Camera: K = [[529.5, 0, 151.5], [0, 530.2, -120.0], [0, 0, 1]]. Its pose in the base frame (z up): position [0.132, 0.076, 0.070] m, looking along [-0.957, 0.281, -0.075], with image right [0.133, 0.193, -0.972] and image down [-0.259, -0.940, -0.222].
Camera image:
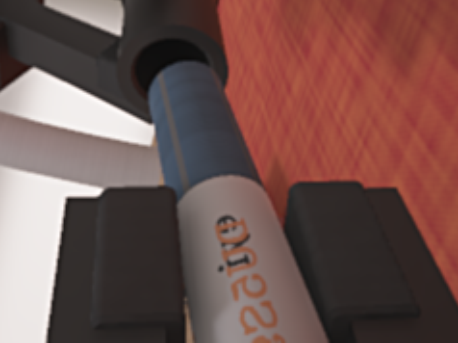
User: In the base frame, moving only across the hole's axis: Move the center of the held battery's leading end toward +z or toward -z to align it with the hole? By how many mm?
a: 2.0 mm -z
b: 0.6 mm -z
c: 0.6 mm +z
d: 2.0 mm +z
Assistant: d

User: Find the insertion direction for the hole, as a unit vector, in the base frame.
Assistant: [-0.83, 0.56, -0.02]

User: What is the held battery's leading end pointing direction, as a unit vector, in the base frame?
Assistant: [-0.88, 0.47, 0.10]

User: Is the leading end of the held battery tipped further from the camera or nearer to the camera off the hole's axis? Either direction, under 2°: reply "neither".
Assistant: Further

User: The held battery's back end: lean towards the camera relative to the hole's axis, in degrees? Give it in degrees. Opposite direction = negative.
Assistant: +4

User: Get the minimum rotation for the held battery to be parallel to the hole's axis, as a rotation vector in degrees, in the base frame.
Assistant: [-4, -6, -6]

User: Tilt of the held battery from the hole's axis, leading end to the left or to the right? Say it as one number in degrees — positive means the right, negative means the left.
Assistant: -8
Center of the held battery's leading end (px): [185, 93]
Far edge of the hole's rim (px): [174, 104]
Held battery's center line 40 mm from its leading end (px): [247, 304]
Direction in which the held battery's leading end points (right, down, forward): [-0.12, -0.24, 0.96]
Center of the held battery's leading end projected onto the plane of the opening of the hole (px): [184, 69]
